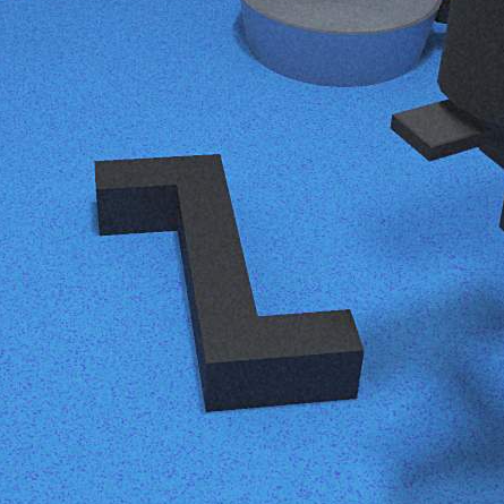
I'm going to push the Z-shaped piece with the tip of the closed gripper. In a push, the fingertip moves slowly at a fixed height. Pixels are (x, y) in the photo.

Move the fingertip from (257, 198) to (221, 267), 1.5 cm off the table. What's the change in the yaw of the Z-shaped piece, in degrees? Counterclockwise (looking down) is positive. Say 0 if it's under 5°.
13
